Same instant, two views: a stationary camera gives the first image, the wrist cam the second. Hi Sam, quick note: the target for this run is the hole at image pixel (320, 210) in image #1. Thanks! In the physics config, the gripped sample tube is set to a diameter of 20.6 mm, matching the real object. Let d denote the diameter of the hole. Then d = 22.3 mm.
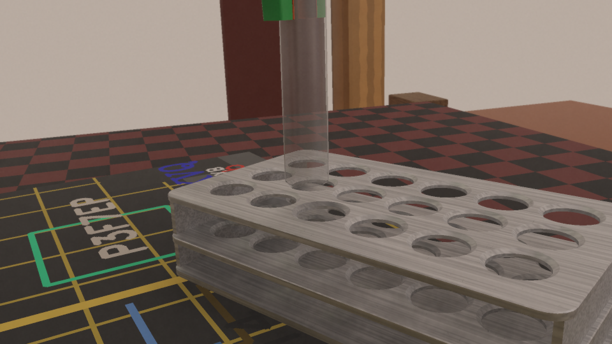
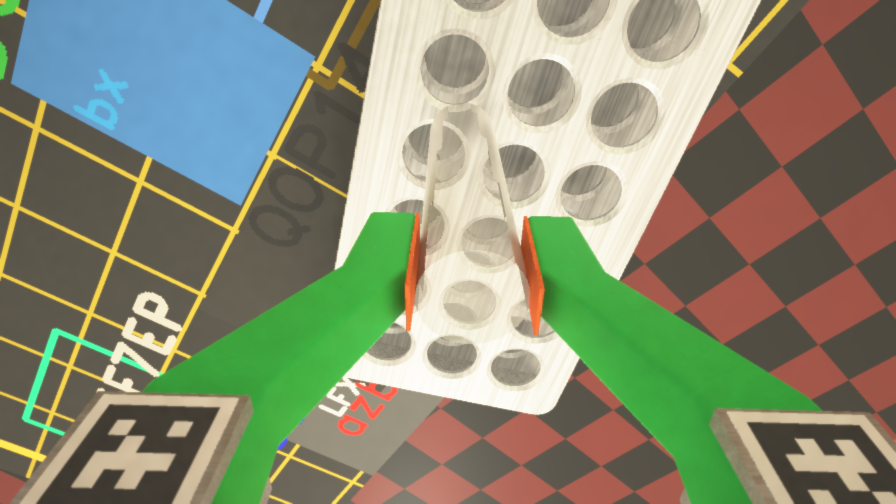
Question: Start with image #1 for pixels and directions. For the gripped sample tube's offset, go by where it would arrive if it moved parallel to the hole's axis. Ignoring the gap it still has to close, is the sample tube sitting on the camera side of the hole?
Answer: No
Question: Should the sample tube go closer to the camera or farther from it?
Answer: Closer
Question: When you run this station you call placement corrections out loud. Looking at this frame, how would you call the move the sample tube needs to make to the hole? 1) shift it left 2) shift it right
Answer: 2
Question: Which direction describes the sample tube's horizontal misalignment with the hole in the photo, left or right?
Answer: Left
